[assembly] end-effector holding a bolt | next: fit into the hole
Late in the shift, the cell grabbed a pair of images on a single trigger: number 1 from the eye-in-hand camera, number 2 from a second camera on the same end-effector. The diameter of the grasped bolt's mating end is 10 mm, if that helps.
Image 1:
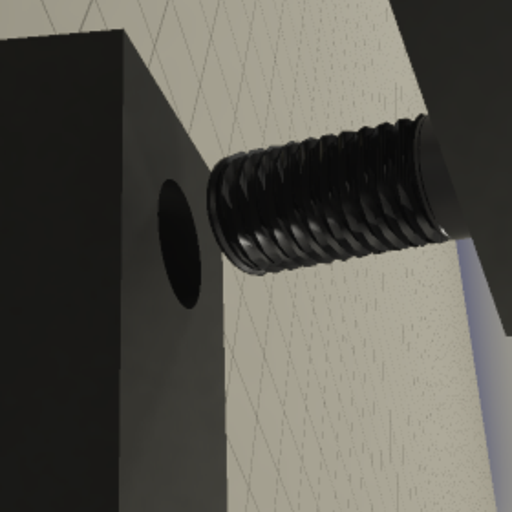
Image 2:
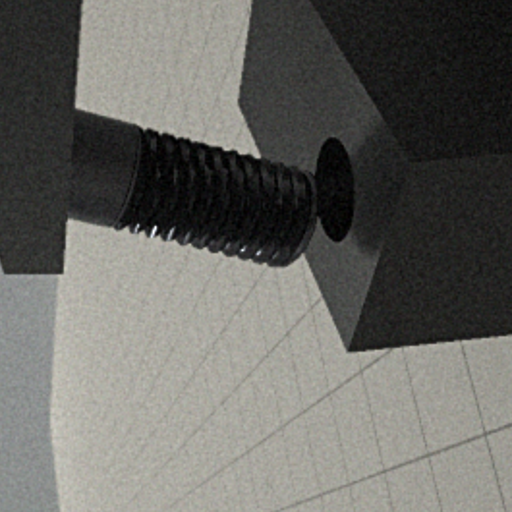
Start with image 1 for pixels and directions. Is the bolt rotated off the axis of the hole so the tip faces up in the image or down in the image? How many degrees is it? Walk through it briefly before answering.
Tip at (241, 216)
10 mm back along its center line: (351, 195)
If it were straight, that would be at (365, 204)
The difference has a component of 9.7 px up in the image
At about 12.78 px/mm, that's 9.7 / 12.78 = 0.8 mm
Its tail end leans asin(0.8 / 10) = 5° that way, so its tip points down in the image
=> Down, 5 deg

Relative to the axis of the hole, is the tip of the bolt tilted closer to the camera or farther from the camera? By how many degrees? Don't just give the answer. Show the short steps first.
If it were straight, the bolt would be seen about 77° from end-on
It's seen about 57° from end-on
Its tail end leans 77 - 57 = 20° closer to the camera, so its tip points farther from the camera
=> Farther, 20 deg

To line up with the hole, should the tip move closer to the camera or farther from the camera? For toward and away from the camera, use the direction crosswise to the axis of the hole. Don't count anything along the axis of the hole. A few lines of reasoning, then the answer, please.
Image 1: tip at (241, 216), hole at (180, 244)
Image 2: tip at (294, 219), hole at (333, 190)
Let g be the gap along the axis, d the offset away from image 1's camera, and s the offset downward in image 1
s ≈ -1.7 mm
In image 1 it looks 5.0 mm out along the axis: 0.96 g + 0.28 d = 5.0
In image 2 it looks 2.4 mm across the axis (down is positive): 0.97 d - 0.22 s = 2.4
Solving: g = 4.6 mm, d = 2.1 mm
=> Closer
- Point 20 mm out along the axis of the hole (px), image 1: (433, 219)
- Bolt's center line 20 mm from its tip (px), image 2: (99, 171)
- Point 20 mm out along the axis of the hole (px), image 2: (131, 209)
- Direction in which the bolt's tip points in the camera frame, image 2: [0.95, 0.19, 0.24]
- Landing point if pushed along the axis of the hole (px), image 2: (339, 215)
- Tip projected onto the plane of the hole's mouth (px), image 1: (184, 221)

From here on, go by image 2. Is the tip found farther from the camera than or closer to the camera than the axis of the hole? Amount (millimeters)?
Closer, 1.2 mm
